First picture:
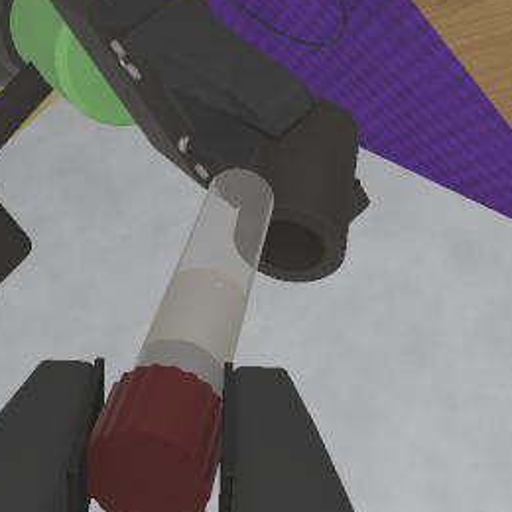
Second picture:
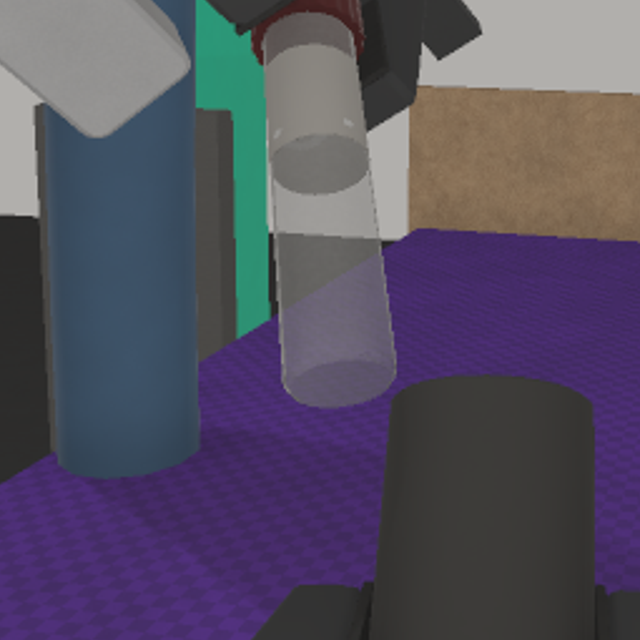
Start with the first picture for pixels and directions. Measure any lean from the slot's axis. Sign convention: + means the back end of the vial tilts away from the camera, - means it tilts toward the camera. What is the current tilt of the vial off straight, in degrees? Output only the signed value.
-15
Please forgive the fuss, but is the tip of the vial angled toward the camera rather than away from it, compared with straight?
No
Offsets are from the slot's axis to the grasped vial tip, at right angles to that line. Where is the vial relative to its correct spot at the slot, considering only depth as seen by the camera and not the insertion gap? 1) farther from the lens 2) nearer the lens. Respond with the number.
2
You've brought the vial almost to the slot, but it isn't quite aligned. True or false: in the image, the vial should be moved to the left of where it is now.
False
